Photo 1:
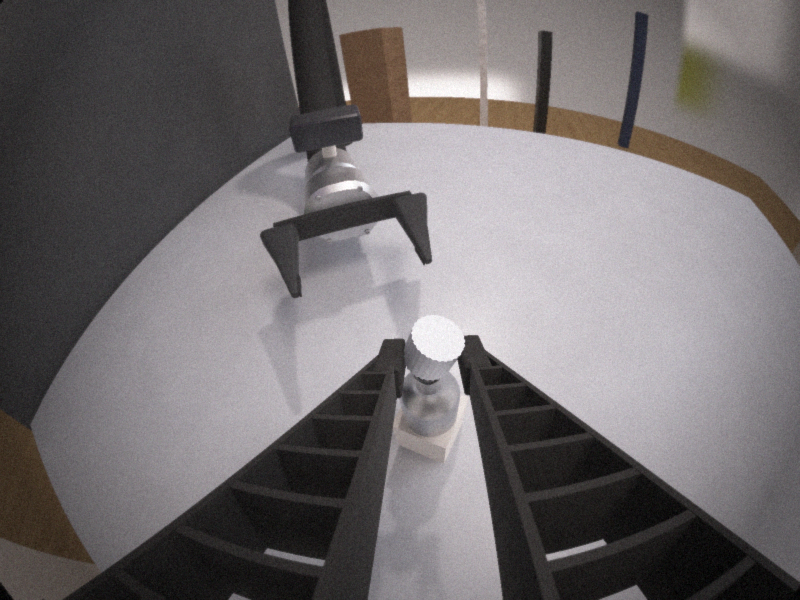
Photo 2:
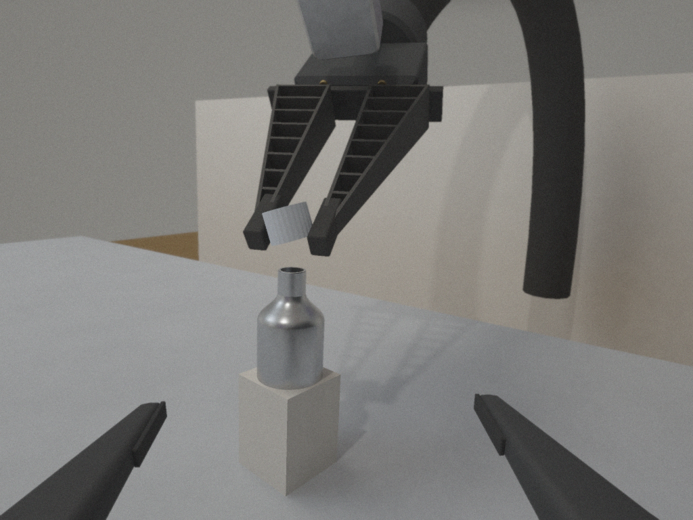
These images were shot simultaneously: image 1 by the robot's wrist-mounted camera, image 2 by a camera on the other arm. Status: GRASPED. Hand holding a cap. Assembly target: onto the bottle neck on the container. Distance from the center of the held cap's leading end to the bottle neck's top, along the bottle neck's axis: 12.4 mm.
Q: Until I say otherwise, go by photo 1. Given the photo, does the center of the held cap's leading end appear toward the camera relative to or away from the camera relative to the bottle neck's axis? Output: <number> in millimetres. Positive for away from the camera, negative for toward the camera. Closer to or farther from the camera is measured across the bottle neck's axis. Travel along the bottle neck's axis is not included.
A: -0.7
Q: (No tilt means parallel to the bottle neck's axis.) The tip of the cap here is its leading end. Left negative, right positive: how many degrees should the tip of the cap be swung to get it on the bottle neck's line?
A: 18°
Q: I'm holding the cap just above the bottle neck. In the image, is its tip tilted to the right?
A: No
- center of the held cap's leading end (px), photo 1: (427, 357)
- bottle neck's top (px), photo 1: (428, 371)
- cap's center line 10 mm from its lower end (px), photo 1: (435, 343)
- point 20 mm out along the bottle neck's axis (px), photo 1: (426, 345)
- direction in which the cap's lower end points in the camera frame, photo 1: [-0.21, 0.66, 0.72]
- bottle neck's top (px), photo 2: (292, 269)
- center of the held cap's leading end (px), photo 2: (293, 239)
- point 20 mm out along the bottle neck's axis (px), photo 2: (293, 221)
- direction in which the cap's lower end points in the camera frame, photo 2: [0.26, 0.96, 0.12]
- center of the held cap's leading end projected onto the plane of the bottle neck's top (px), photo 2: (292, 269)
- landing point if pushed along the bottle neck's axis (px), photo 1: (428, 373)
